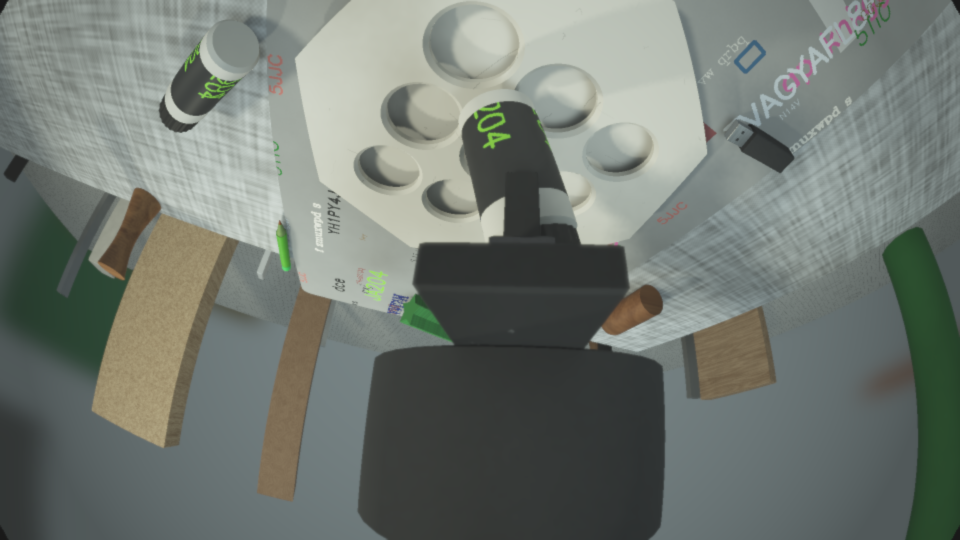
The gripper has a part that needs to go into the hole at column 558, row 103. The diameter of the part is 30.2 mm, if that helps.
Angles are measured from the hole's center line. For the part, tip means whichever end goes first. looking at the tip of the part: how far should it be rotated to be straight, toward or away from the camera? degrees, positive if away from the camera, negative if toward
+14°

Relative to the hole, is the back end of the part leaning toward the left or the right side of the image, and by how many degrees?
Toward the right side, 14 degrees

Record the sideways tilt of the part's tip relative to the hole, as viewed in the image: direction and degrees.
Left, 14°
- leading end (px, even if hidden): (495, 113)
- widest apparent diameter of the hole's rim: 82 px
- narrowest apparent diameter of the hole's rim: 67 px
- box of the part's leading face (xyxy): [463, 89, 527, 134]
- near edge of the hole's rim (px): (558, 68)
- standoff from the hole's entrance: 9.0 mm
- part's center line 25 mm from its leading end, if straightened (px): (492, 154)
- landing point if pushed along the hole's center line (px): (496, 101)
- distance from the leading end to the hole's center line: 25.3 mm
